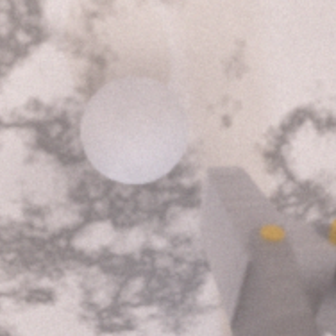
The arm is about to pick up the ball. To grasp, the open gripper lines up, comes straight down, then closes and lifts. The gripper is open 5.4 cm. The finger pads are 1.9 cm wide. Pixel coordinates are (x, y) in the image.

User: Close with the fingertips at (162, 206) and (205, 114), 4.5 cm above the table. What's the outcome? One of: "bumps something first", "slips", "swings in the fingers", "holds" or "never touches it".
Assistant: slips
